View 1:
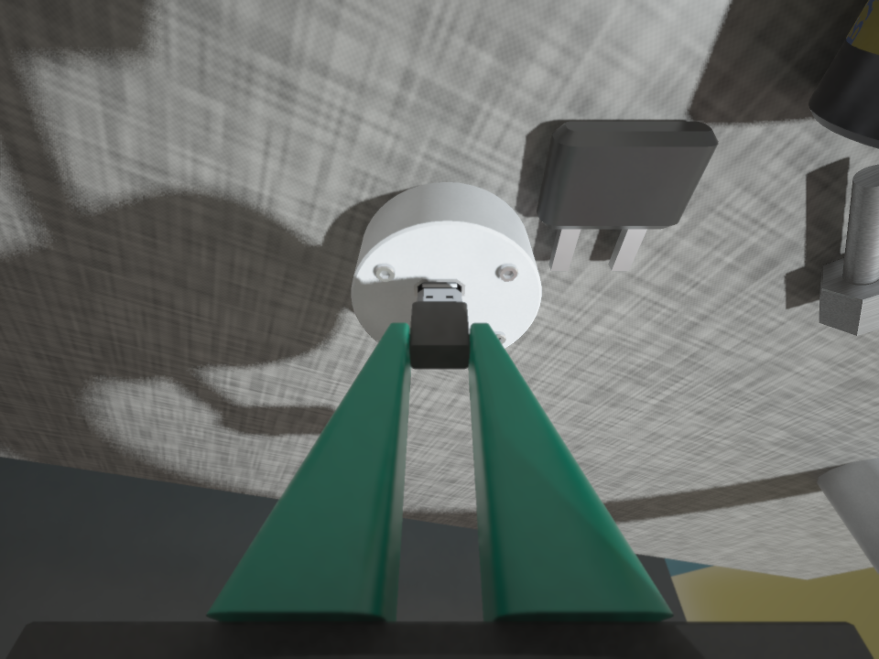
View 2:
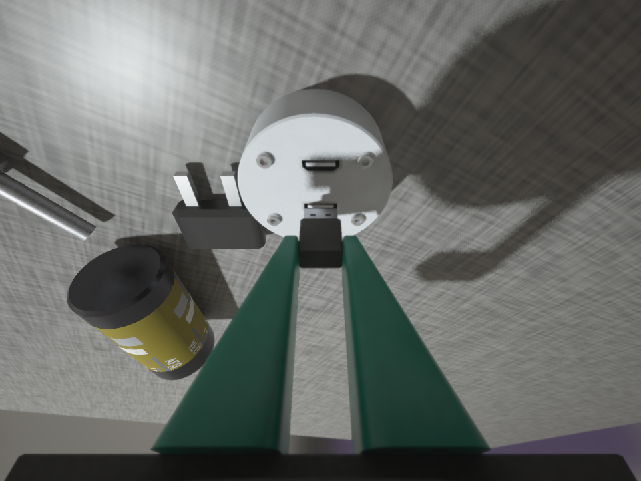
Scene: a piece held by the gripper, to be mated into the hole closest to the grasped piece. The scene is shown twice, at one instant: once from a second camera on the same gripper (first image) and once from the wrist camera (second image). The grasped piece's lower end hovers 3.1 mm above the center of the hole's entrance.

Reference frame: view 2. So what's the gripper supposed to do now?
It's lined up and straight, so guide it straight in.
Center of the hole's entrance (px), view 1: (439, 287)
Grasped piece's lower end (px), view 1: (439, 293)
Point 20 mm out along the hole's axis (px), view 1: (439, 332)
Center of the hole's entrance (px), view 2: (320, 207)
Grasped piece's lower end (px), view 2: (320, 212)
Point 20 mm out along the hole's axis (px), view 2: (320, 240)
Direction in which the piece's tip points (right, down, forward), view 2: [0.00, -0.72, 0.69]
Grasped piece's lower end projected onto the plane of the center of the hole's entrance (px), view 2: (320, 207)
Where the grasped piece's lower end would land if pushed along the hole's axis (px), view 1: (439, 287)
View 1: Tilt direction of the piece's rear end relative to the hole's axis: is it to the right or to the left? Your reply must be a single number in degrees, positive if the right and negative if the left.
0
